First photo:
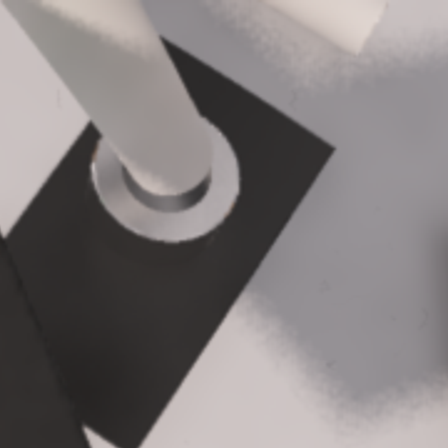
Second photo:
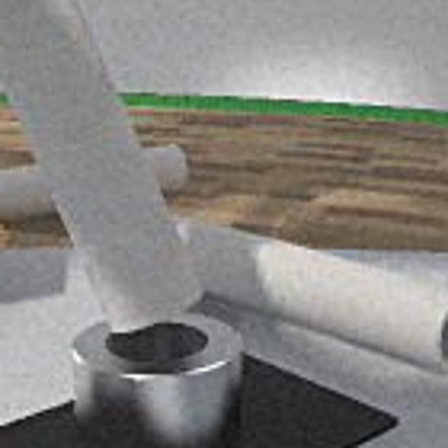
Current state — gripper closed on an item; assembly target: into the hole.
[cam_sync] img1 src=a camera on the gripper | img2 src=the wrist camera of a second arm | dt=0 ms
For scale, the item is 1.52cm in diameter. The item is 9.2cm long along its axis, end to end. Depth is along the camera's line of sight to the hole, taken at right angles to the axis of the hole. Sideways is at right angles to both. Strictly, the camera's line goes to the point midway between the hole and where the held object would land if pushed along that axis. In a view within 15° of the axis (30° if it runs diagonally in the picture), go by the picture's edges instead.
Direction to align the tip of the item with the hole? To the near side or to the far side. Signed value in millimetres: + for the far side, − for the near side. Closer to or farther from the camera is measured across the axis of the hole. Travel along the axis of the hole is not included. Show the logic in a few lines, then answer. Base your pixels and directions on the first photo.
The first photo: tip at (170, 154), hole at (166, 170)
The second photo: tip at (157, 310), hole at (156, 340)
Let g be the gap along the axis, d the offset away from the first photo's camera, and s the offset to the right in the first photo
s ≈ -0.5 mm
In the first photo it looks 2.8 mm out along the axis: 0.41 g + 0.91 d = 2.8
In the second photo it looks 4.6 mm out along the axis: 0.93 g + 0.29 d - 0.24 s = 4.6
Solving: g = 4.5 mm, d = 1.1 mm
Final answer: -1.1

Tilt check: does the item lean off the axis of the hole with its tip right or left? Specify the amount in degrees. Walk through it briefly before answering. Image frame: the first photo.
Tip at (170, 154)
50 mm back along its center line: (83, 16)
If it were straight, that would be at (225, 10)
The difference has a component of 131.1 px left
At about 7.66 px/mm, that's 131.1 / 7.66 = 17.1 mm
Its tail end leans asin(17.1 / 50) = 20° that way, so its tip points right
Final answer: Right, 20°

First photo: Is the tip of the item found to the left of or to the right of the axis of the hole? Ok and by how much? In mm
Left, 0.5 mm
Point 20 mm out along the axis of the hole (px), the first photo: (185, 124)
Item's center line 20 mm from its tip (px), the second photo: (104, 189)
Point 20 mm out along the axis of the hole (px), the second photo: (150, 214)
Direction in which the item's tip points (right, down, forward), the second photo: [0.40, 0.89, 0.22]
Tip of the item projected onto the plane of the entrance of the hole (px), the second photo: (158, 338)
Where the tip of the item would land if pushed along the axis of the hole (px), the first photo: (166, 164)
